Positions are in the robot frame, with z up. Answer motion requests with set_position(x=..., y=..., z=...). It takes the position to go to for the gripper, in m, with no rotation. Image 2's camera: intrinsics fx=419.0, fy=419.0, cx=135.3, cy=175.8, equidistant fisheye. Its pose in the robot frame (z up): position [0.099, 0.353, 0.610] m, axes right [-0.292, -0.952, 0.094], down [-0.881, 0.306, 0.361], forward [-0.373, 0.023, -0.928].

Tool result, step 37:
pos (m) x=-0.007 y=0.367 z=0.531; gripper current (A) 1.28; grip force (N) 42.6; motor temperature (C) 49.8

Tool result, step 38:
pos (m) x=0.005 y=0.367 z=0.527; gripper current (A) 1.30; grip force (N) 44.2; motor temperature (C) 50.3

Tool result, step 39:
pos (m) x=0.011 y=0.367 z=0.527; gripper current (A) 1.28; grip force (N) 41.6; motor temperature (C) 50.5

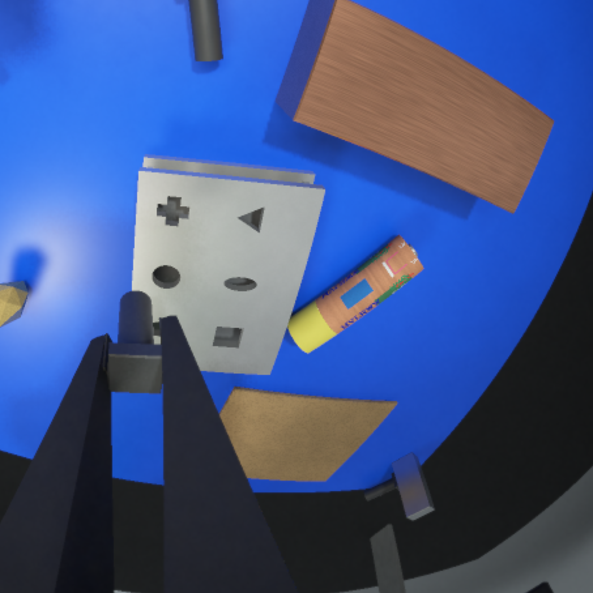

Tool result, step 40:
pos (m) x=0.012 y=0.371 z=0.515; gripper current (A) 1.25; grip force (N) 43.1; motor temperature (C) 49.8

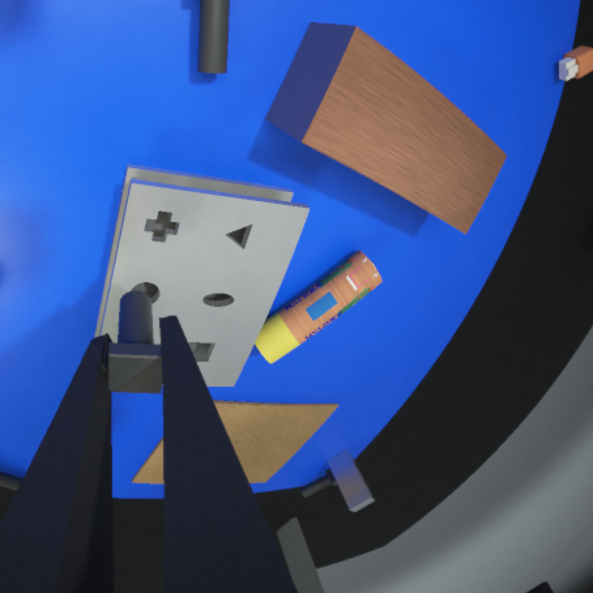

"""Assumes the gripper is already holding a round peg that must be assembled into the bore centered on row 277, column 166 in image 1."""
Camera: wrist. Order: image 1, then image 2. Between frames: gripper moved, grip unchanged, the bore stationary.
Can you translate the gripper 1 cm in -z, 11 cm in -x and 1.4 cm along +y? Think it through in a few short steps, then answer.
Now at x=0.012 y=0.371 z=0.515
Move by x=-0.110 y=0.014 z=-0.010
x: 0.012 - 0.110 = -0.098
y: 0.371 + 0.014 = 0.385
z: 0.515 - 0.010 = 0.505
Final answer: set_position(x=-0.098, y=0.385, z=0.505)

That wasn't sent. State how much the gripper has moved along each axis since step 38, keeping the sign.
x=0.007 y=0.004 z=-0.012
